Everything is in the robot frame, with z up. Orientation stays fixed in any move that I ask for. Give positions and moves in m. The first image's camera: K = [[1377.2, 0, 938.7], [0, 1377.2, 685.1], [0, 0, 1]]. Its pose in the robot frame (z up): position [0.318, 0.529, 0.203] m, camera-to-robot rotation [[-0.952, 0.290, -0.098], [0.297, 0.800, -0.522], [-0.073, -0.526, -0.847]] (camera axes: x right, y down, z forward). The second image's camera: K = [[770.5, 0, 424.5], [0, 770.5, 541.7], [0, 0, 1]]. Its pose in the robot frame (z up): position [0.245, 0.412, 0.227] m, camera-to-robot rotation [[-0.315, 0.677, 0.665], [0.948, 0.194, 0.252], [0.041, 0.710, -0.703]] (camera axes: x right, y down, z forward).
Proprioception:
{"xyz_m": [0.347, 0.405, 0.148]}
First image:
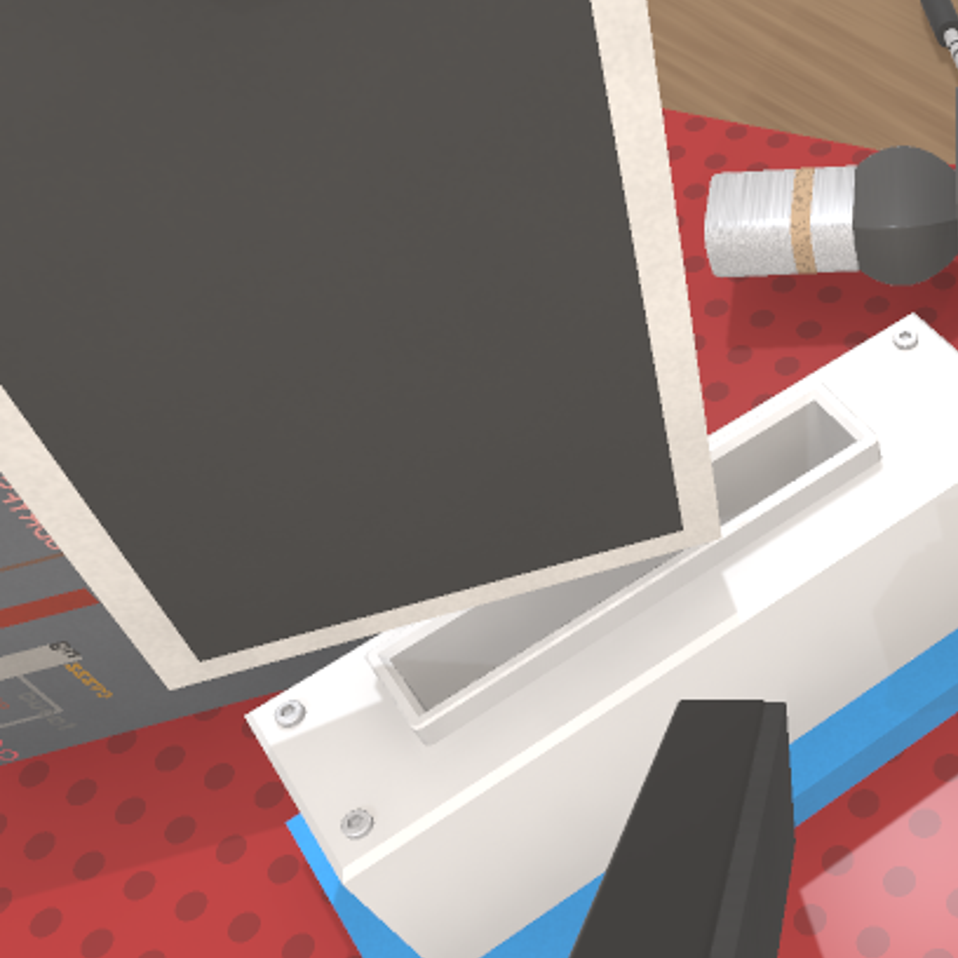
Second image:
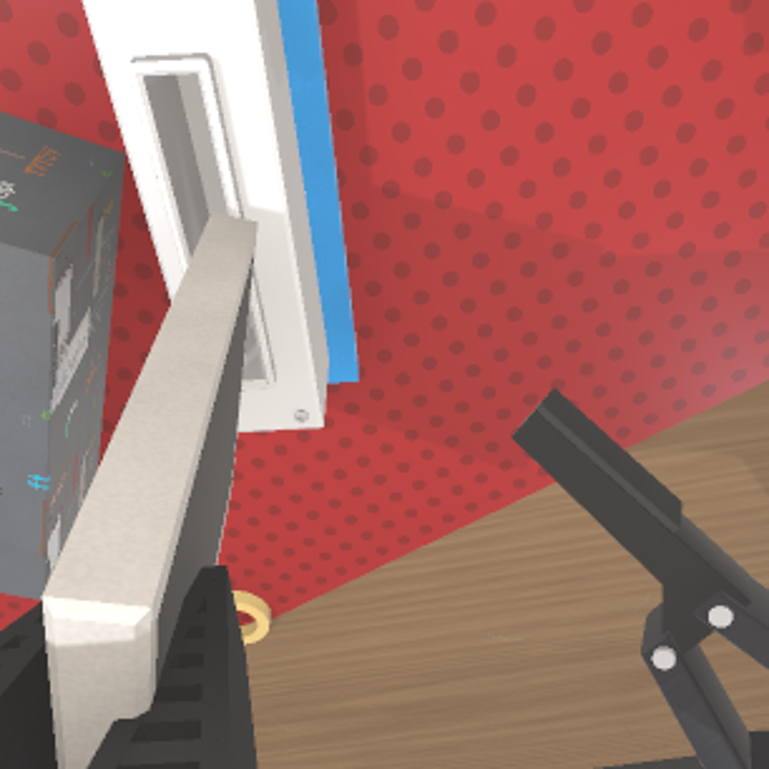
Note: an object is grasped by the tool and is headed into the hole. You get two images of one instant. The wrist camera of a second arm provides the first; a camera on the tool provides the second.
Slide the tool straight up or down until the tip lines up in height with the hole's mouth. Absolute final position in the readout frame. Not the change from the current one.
[0.347, 0.405, 0.139]

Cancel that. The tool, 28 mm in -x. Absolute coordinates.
[0.319, 0.405, 0.148]
